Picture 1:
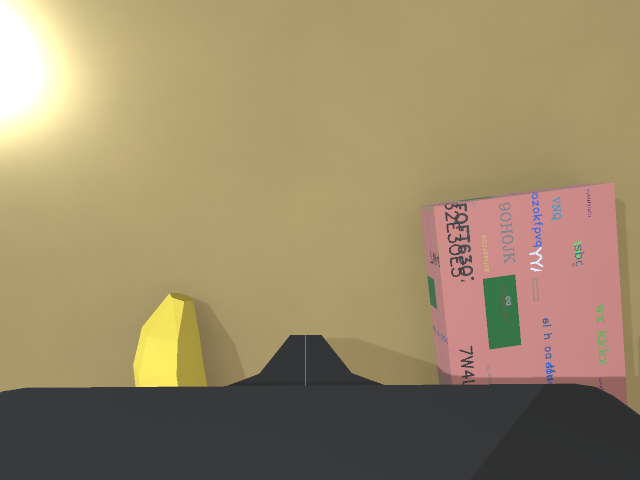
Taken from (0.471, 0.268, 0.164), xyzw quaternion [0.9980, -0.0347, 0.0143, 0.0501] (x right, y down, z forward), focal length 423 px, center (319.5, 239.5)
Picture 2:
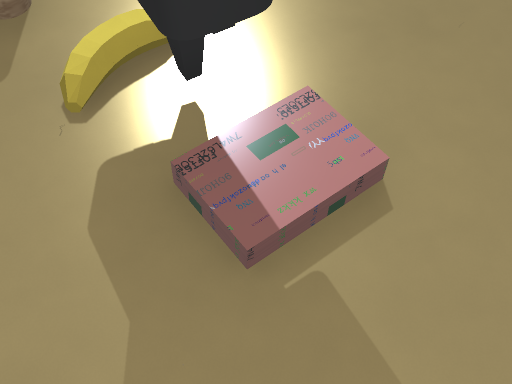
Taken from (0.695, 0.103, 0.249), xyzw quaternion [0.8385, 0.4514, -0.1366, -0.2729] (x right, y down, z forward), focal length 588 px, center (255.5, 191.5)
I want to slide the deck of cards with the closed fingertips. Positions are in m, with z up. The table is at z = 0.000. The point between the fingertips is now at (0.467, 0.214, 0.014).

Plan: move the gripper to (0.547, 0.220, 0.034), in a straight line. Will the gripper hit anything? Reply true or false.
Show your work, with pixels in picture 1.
Path of the gripper's tip: (305, 346) to (554, 331)
Height above the table: 0.014 m to 0.034 m
Nothing is in the way.
Answer: false

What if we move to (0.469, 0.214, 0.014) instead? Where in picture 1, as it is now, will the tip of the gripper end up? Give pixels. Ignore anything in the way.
(313, 345)

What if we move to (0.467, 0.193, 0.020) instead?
(310, 410)

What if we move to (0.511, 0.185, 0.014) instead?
(429, 412)
